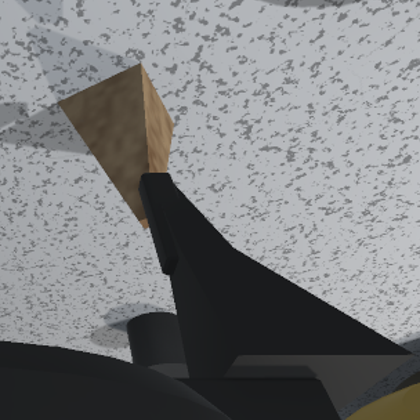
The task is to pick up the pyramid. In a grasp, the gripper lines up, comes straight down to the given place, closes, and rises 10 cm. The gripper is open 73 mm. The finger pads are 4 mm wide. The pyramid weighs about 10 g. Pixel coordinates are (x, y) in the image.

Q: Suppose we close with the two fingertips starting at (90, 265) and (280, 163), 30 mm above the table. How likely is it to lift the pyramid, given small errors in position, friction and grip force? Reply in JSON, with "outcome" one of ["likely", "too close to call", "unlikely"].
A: {"outcome": "unlikely"}
